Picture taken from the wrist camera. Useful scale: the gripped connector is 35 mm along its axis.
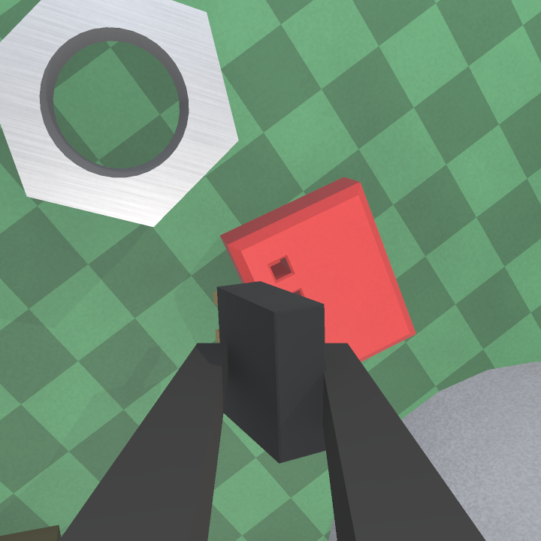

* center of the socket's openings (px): (295, 301)
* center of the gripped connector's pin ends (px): (221, 334)
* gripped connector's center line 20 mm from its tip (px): (262, 360)
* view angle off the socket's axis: 23°
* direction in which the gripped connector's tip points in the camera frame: [-0.45, -0.15, 0.88]
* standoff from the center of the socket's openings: 1.2 mm
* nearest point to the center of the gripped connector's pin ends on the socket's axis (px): (296, 303)
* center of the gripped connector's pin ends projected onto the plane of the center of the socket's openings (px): (220, 332)

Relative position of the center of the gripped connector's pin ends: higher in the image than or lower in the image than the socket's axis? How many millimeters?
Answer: 5.6 mm lower

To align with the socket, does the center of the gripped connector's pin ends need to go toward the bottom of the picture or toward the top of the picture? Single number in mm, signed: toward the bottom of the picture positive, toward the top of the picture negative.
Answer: -5.6

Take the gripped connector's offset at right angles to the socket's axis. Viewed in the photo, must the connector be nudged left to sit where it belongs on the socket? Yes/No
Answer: No

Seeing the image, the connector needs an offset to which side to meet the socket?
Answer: The right

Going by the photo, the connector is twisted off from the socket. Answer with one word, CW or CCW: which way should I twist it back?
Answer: CCW

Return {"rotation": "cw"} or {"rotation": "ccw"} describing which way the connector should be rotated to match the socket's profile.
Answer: {"rotation": "ccw"}

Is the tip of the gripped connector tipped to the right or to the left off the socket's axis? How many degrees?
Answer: 14° left

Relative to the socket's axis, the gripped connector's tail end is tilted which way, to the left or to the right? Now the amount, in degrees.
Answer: 14° right

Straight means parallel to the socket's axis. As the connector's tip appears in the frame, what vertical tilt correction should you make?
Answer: Tip tilted up

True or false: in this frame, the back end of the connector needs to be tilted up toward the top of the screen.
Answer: False
